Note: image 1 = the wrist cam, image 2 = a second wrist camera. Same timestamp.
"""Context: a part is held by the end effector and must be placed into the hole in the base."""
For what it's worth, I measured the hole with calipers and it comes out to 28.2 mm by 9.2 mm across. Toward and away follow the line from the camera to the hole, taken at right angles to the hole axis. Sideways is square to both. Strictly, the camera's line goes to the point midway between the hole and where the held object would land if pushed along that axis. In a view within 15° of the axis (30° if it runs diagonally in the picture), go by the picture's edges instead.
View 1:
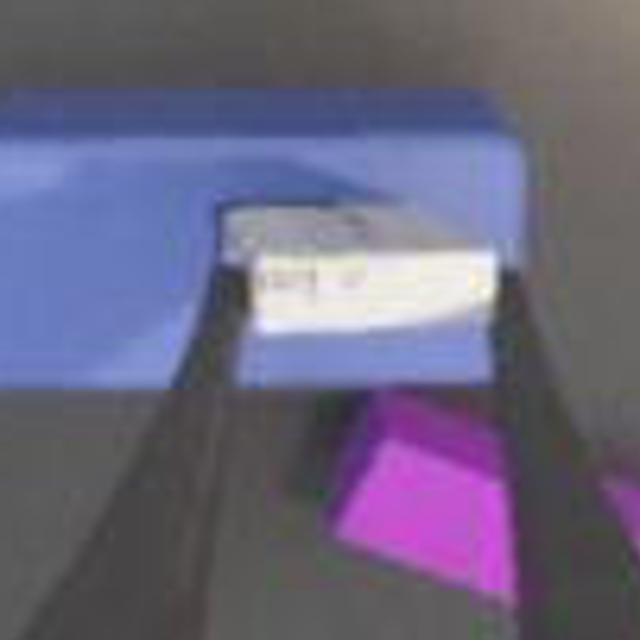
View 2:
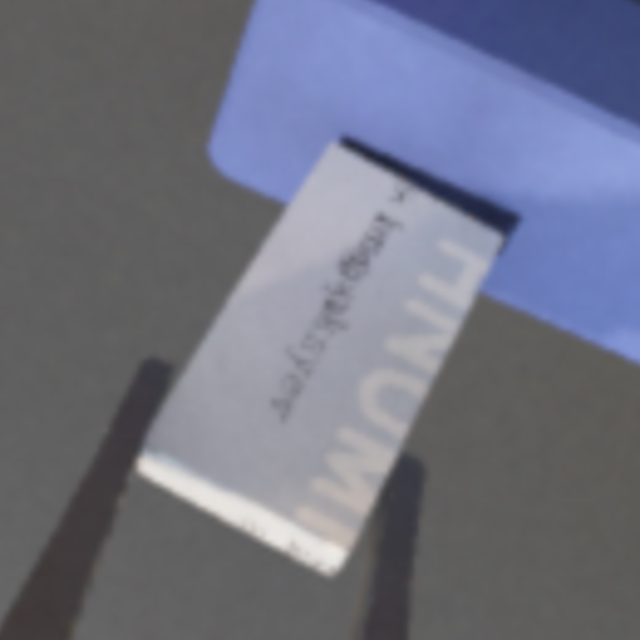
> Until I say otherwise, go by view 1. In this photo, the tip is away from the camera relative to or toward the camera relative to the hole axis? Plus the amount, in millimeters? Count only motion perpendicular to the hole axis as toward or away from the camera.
0 mm
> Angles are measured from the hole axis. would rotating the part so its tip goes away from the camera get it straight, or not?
no
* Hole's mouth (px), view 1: (309, 230)
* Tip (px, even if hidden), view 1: (318, 234)
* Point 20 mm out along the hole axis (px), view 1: (313, 277)
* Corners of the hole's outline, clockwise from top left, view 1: (213, 202), (405, 200), (404, 258), (214, 260)
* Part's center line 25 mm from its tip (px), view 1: (342, 258)
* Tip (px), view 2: (411, 203)
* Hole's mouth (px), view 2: (422, 196)
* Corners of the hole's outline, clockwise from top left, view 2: (342, 133), (524, 216), (499, 257), (324, 177)
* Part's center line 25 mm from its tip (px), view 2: (333, 338)
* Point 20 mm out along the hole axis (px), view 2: (384, 291)
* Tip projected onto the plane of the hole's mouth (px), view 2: (415, 193)
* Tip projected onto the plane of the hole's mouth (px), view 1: (317, 229)
